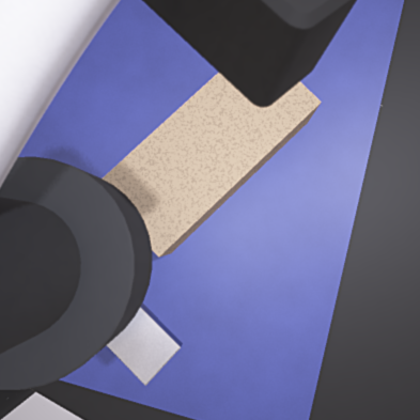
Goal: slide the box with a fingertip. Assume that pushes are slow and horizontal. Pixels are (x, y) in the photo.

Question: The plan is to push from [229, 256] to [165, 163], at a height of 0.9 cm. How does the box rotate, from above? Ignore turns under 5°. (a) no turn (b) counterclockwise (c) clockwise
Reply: c
